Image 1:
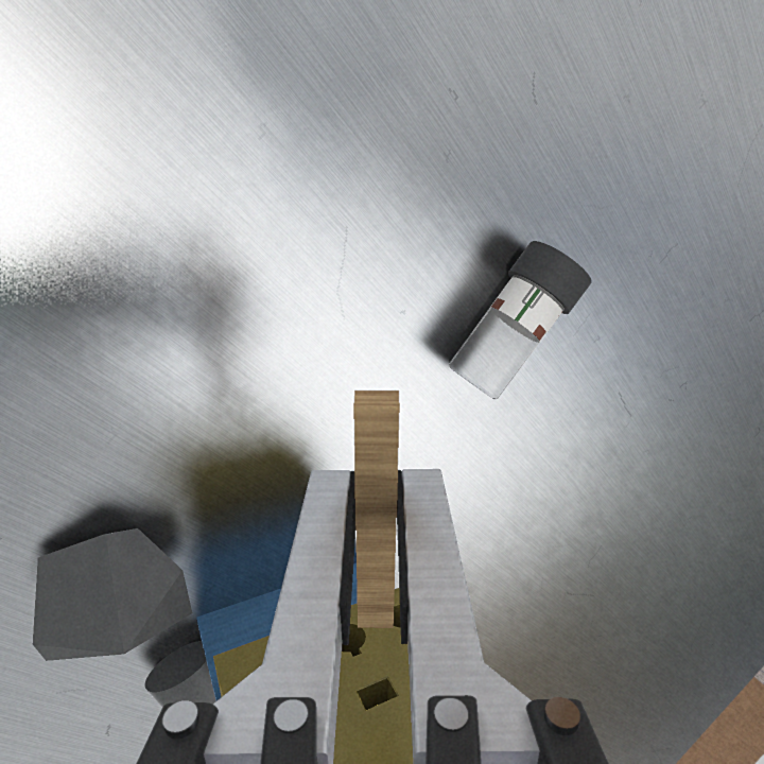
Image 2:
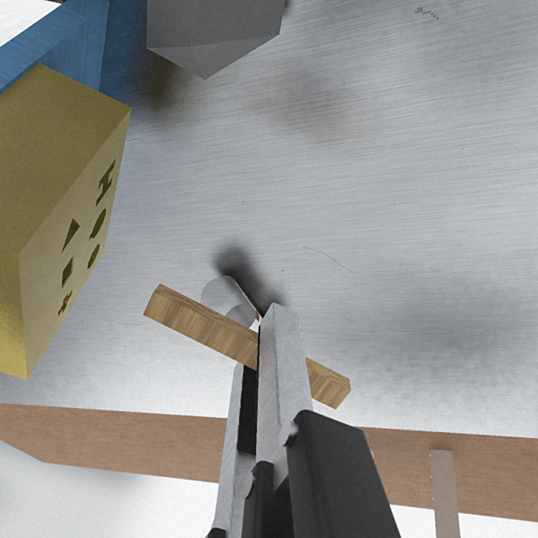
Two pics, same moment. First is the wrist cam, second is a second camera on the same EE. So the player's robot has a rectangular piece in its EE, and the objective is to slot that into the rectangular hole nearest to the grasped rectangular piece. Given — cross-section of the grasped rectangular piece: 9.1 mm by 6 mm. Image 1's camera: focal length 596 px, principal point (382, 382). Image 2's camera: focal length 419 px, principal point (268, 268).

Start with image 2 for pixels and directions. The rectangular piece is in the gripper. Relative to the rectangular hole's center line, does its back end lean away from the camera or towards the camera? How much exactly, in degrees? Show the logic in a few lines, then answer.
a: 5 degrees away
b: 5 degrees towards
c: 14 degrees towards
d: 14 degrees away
If it were straight, the rectangular piece would be seen about 89° from end-on
It's seen about 84° from end-on
Its back end leans 89 - 84 = 5° towards the camera, so its leading end points away from the camera
Answer: b

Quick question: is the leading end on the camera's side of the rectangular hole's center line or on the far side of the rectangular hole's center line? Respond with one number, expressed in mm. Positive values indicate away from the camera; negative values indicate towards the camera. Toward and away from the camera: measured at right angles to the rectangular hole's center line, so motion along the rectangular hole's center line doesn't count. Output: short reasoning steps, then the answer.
Image 2: leading end at (151, 298), rectangular hole at (68, 271)
Image 1: leading end at (375, 617), rectangular hole at (377, 692)
Let g be the gap along the axis, d the offset away from image 2's camera, and s the offset downward in image 2
s ≈ -1.5 mm
In image 2 it looks 24.8 mm out along the axis: 0.98 g + 0.2 d = 24.8
In image 1 it looks 0.4 mm across the axis (right is positive): 0.59 d + 0.81 s = 0.4
Solving: g = 24.7 mm, d = 2.7 mm
Answer: 2.7

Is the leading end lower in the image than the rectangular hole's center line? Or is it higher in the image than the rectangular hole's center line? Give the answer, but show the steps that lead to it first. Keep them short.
Leading end at (151, 298), rectangular hole at (68, 271)
Gap along the axis ≈ 24.8 mm
Pushed straight in, it lands at (72, 267)
Its miss has a component of 5.0 px up in the image
Scale that way ≈ 3.46 px/mm
Offset = 5.0 / 3.46 = 1.4 mm
Answer: Higher

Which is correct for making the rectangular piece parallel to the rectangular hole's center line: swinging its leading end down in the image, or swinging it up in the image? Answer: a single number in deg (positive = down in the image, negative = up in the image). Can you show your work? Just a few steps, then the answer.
Leading end at (151, 298)
50 mm back along its center line: (292, 369)
If it were straight, that would be at (294, 354)
The difference has a component of 14.3 px down in the image
At about 3.1 px/mm, that's 14.3 / 3.1 = 4.6 mm
Its back end leans asin(4.6 / 50) = 5° that way, so its leading end points up in the image
Answer: 5

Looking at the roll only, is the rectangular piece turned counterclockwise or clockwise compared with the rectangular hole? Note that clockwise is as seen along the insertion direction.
Clockwise

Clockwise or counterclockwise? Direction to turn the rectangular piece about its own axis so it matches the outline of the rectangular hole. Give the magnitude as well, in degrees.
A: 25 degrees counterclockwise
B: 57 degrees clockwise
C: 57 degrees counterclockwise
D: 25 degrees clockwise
A

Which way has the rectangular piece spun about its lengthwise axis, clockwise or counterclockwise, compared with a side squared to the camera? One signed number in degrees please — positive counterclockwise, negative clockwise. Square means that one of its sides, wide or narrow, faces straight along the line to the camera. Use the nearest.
34
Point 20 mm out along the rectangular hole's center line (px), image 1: (374, 640)
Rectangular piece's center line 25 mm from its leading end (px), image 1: (375, 550)
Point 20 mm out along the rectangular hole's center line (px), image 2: (134, 297)
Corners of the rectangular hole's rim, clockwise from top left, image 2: (74, 254), (72, 272), (62, 288), (63, 271)
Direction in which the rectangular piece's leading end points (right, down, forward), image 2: [-0.88, -0.46, -0.11]
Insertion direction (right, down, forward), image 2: [-0.90, -0.39, -0.20]
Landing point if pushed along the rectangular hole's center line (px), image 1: (378, 683)

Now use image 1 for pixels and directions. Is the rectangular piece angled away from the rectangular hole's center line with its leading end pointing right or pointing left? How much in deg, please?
2 degrees left

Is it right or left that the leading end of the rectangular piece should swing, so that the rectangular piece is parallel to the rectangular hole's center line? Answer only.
Right
